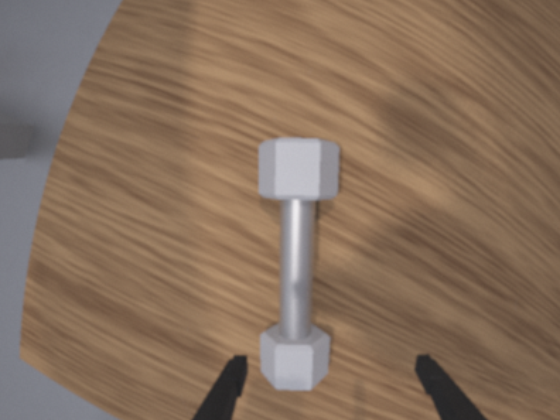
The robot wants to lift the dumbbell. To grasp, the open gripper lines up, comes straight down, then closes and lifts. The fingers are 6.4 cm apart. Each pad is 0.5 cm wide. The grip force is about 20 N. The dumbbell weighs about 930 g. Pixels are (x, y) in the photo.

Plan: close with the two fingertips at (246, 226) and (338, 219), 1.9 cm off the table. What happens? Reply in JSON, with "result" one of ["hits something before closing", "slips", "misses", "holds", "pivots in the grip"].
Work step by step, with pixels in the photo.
Way in: clear.
The fingers overlap it by 1.6 cm from their tips.
Width at the pads: 2.4 cm
Once gripped, the pads press on it head-on.
Weight: about 930 g
Center of mass: (296, 268), 3.3 cm horizontally from the middle of where it's gripped
That's more twist than the pads can resist.
Answer: {"result": "pivots in the grip"}
